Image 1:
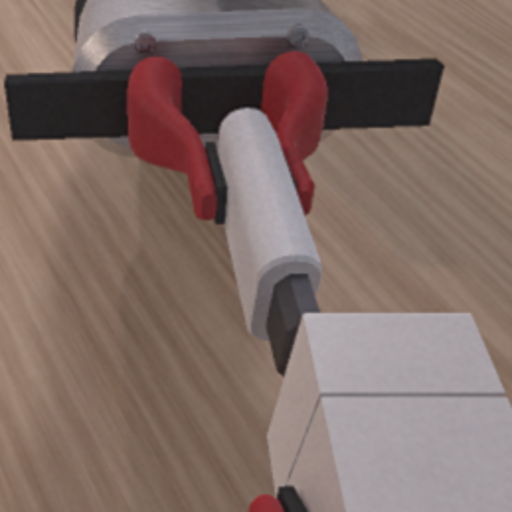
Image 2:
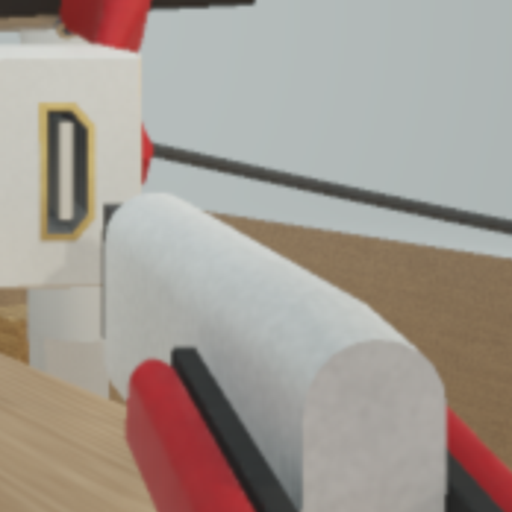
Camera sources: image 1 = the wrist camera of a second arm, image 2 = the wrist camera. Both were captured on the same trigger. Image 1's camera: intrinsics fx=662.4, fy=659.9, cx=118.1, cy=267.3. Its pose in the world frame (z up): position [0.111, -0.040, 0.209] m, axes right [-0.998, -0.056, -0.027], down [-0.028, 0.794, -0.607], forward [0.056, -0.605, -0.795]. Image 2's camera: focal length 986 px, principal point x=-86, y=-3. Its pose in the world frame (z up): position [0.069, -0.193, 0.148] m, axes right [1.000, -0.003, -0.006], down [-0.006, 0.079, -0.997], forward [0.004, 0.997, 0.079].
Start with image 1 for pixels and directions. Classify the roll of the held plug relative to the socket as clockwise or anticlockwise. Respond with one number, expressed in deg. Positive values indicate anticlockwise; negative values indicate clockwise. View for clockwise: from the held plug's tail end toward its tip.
-1

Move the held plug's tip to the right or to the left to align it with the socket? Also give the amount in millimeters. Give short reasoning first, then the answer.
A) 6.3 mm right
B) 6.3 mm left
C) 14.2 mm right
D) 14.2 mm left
Tip at x=297, y=353, socket at x=355, y=379
Gap along the axis ≈ 9.8 mm
Pushed straight in, it lands at x=310, y=415
Its miss has a component of 51.6 px to the left
Scale that way ≈ 8.25 px/mm
Offset = 51.6 / 8.25 = 6.3 mm
So: A

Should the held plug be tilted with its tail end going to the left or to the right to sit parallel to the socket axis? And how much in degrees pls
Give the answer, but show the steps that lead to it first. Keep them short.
Tip at x=297, y=353
30 mm back along its center line: x=257, y=209
If it were straight, that would be at x=268, y=208
The difference has a component of 11.1 px to the left
At about 6.0 px/mm, that's 11.1 / 6.0 = 1.8 mm
Its tail end leans asin(1.8 / 30) = 3° that way, so its tip points to the right
So: Right, 3°

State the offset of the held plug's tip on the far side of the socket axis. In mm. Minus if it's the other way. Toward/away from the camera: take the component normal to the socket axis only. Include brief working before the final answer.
Image 1: tip at x=297, y=353, socket at x=355, y=379
Image 2: tip at x=121, y=268, socket at x=67, y=171
Let g be the gap along the axis, d the offset away from image 1's camera, and s the offset to the right in image 1
s ≈ -6.3 mm
In image 1 it looks 5.0 mm out along the axis: 0.86 g - 0.51 d - 0.02 s = 5.0
In image 2 it looks 3.9 mm across the axis (down is positive): 0.92 d + 0.4 s = 3.9
Solving: g = 9.8 mm, d = 7.0 mm
So: 7.0

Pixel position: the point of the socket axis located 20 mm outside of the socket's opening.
x=323, y=258

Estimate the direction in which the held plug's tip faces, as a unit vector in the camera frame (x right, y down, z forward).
[0.05, 0.74, -0.68]

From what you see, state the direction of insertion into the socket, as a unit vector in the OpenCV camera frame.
[-0.02, 0.74, -0.67]

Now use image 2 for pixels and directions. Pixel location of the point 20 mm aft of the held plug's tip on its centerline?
x=196, y=335

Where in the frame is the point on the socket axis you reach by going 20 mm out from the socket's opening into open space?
x=110, y=209

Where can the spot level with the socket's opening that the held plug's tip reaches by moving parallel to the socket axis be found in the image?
x=100, y=245

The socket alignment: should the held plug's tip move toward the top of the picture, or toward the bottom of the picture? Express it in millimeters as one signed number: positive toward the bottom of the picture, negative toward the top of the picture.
-8.6
